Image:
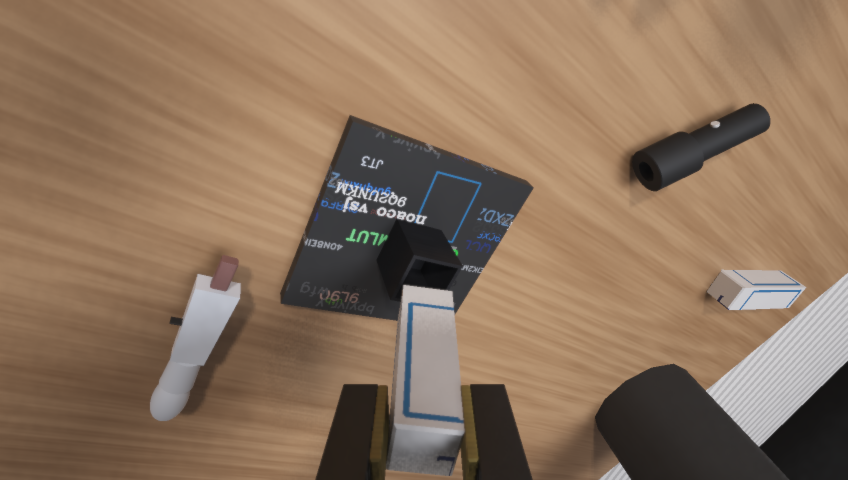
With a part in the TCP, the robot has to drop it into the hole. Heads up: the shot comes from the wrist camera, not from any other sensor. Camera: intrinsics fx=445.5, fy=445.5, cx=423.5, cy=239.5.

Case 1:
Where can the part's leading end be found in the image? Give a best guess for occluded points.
(424, 306)

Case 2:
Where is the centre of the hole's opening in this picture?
(426, 283)

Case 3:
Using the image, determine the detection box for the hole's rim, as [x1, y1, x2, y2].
[394, 258, 458, 305]

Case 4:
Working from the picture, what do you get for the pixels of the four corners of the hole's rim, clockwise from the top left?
(415, 258), (458, 268), (436, 305), (394, 297)

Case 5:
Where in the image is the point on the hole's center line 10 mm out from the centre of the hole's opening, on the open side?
(435, 302)

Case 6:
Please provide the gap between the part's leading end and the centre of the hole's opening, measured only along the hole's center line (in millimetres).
5.4 mm

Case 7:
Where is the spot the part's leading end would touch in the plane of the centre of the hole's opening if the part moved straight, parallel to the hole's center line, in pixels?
(419, 295)

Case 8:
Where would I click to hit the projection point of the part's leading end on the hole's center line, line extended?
(431, 293)

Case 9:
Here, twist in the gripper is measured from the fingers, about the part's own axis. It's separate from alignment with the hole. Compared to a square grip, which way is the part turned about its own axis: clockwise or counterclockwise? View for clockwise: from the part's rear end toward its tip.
Clockwise

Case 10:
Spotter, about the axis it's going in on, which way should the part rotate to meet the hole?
Clockwise

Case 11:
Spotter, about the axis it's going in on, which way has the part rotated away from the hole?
Counterclockwise

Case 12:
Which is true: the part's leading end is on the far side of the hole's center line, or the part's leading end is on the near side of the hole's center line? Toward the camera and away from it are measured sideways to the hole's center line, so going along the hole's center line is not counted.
Far side

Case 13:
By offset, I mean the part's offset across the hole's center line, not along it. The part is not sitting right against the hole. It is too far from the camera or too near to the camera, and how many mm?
Too far from the camera, by 4.2 mm.

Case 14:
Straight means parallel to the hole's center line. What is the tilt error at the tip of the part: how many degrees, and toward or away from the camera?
12° away from the camera

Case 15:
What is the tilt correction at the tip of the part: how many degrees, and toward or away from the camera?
12° toward the camera

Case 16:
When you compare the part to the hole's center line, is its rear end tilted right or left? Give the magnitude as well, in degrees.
Left, 14°

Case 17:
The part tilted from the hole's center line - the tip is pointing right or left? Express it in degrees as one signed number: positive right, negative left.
14
